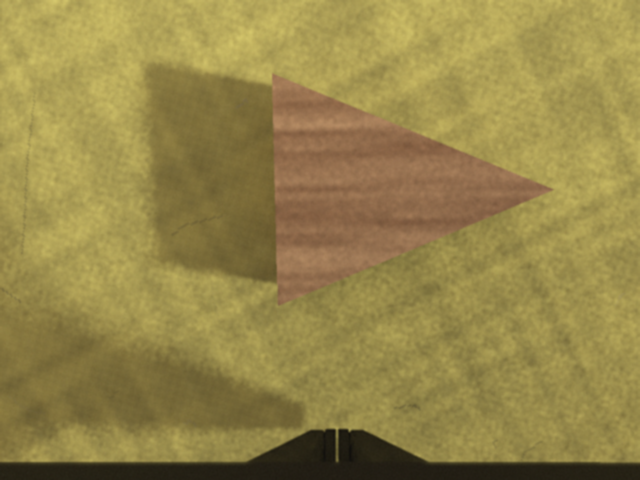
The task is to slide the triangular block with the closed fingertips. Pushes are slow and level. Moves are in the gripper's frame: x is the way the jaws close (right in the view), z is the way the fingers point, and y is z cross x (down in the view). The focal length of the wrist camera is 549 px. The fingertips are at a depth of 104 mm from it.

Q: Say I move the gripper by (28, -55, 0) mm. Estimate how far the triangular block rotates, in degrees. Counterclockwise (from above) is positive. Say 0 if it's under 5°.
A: 32
